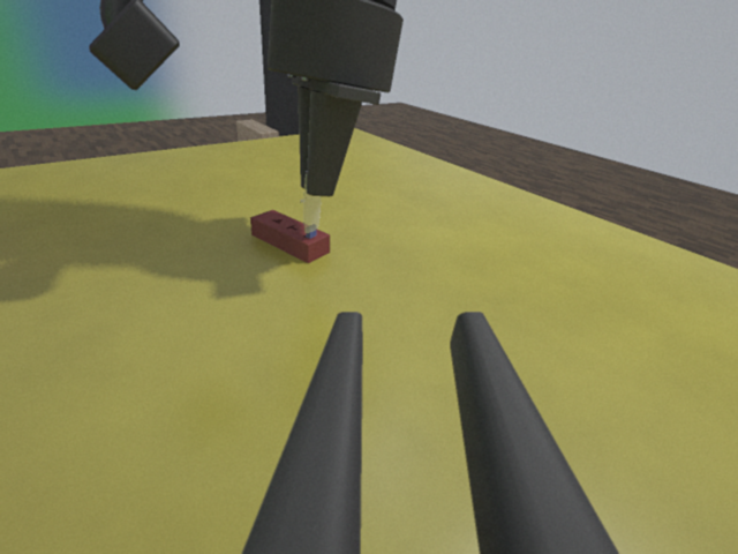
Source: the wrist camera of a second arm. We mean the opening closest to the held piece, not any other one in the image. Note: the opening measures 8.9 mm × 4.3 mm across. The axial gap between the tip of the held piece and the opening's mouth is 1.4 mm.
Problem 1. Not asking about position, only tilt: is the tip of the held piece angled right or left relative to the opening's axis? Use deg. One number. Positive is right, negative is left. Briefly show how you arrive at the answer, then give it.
Tip at [311, 236]
30 mm back along its center line: [312, 197]
If it were straight, that would be at [311, 196]
The difference has a component of 1.3 px right
At about 1.52 px/mm, that's 1.3 / 1.52 = 0.9 mm
Its top leans asin(0.9 / 30) = 2° that way, so its tip points left
So: -2
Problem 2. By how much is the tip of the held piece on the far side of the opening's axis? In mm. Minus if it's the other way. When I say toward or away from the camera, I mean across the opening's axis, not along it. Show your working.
Tip at [311, 236], opening at [309, 235]
Gap along the axis ≈ 1.4 mm
Pushed straight in, it lands at [311, 237]
Its miss has a component of 2.3 px towards the camera
Scale that way ≈ 0.64 px/mm
Offset = 2.3 / 0.64 = 3.6 mm
So: -3.6
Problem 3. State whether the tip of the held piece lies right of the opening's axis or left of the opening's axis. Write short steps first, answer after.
Tip at [311, 236], opening at [309, 235]
Gap along the axis ≈ 1.4 mm
Pushed straight in, it lands at [311, 237]
Its miss has a component of 2.1 px right
Scale that way ≈ 1.42 px/mm
Offset = 2.1 / 1.42 = 1.5 mm
So: right
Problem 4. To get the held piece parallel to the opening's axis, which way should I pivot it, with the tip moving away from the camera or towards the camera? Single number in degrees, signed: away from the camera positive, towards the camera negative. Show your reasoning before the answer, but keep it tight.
If it were straight, the held piece would be seen about 63° from end-on
It's seen about 59° from end-on
Its top leans 63 - 59 = 4° towards the camera, so its tip points away from the camera
So: -4
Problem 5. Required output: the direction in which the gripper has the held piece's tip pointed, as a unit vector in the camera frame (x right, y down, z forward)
[-0.11, 0.80, 0.59]
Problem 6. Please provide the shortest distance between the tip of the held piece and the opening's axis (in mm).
3.9 mm
